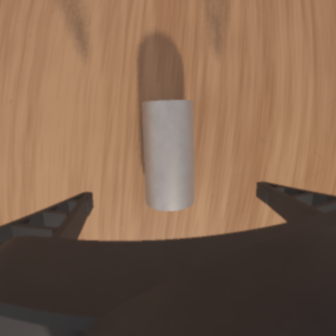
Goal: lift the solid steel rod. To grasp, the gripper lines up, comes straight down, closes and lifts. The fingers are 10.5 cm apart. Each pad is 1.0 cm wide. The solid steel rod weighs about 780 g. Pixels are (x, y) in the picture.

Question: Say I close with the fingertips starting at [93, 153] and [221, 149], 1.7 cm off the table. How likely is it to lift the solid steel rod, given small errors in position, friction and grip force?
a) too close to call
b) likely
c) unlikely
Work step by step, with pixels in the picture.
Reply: Way in: clear.
The fingers overlap it by 2.3 cm from their tips.
Width at the pads: 3.9 cm
Once gripped, the pads press on it head-on.
Weight: about 780 g
Center of mass: [169, 153], 0.0 cm horizontally from the middle of where it's gripped
The pads can hold that.
Answer: b
